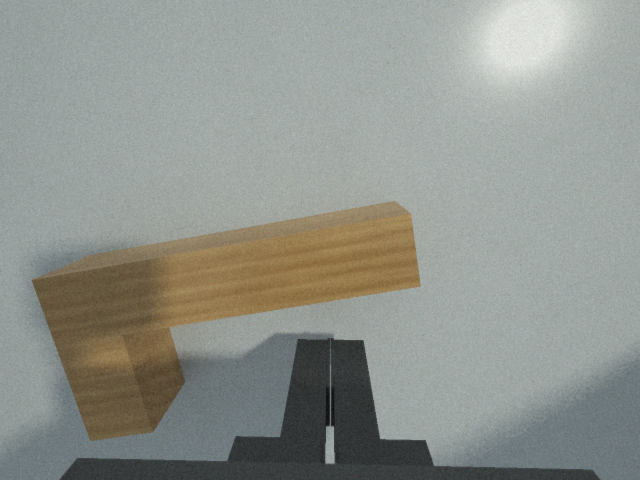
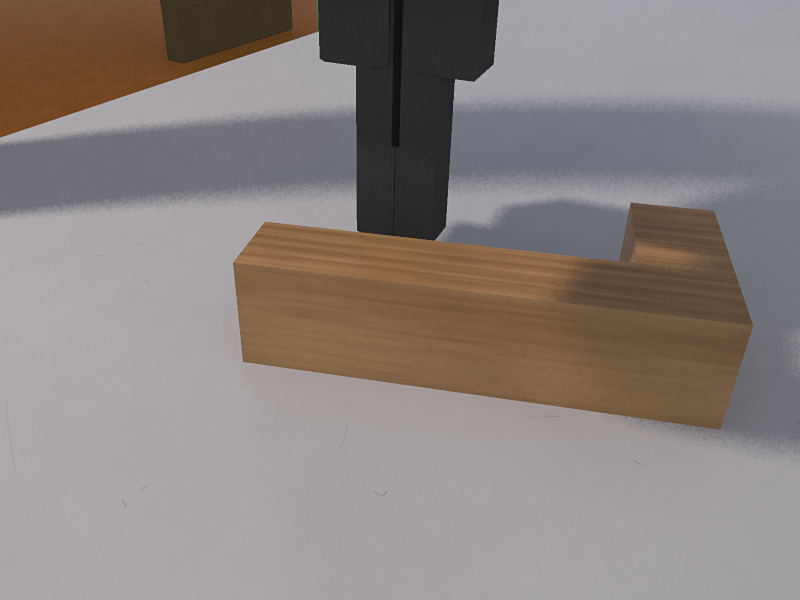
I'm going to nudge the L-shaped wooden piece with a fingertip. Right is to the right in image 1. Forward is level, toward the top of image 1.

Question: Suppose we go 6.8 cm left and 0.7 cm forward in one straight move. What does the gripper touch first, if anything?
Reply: The L-shaped wooden piece
